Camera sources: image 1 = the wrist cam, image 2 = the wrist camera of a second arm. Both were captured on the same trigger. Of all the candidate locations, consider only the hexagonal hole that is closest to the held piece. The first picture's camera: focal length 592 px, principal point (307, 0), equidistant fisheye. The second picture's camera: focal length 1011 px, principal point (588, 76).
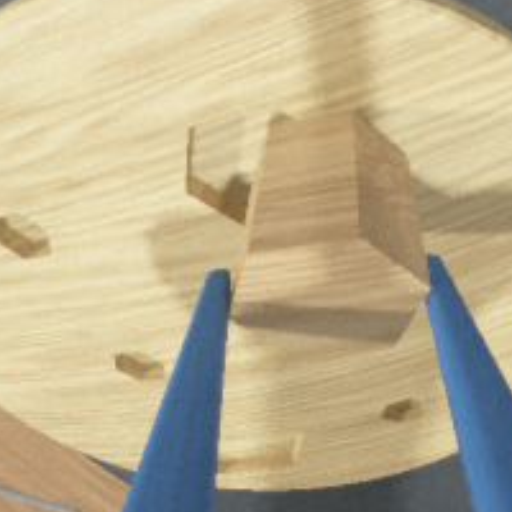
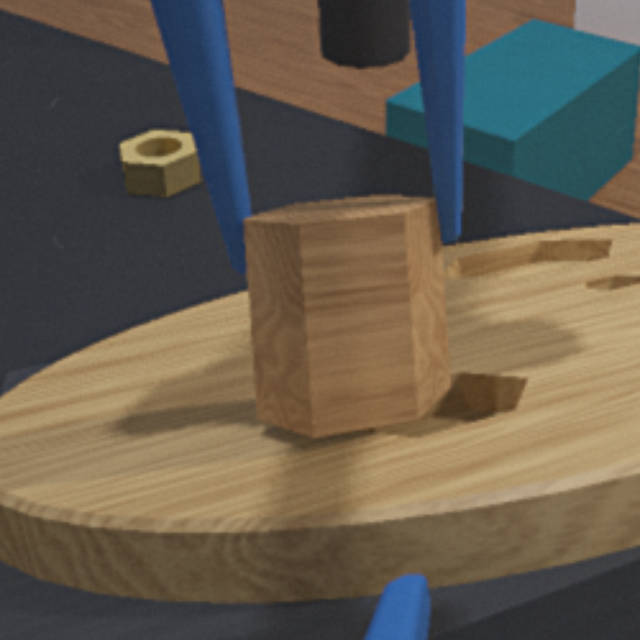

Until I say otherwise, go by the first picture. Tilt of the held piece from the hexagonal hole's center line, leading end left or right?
Right

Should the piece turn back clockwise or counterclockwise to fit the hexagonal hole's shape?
counterclockwise

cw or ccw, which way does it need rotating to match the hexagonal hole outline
ccw

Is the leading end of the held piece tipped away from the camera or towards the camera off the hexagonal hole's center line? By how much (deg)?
0 deg

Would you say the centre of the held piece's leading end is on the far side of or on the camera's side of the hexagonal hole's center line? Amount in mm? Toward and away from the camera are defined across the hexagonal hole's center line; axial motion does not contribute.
1 mm to the far side
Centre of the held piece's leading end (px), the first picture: (328, 177)
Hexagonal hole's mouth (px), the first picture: (257, 170)
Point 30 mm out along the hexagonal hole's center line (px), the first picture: (252, 256)
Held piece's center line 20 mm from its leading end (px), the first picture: (327, 233)
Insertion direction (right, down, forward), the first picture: [-0.03, -0.36, 0.93]
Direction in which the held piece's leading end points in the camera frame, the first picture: [0.04, -0.35, 0.93]
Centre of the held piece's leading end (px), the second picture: (357, 402)
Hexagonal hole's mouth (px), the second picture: (440, 402)
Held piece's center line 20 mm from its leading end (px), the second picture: (350, 308)
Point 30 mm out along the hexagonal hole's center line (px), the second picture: (421, 262)
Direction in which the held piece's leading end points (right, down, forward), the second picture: [0.07, 1.00, 0.01]
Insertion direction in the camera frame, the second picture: [0.13, 0.99, 0.01]
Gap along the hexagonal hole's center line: 2 mm
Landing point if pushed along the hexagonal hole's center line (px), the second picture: (358, 413)
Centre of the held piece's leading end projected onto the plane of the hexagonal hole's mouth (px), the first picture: (327, 171)

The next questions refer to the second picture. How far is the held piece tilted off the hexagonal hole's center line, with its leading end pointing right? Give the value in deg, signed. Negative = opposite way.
-4

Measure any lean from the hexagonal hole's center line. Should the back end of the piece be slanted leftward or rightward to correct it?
It should be slanted leftward.
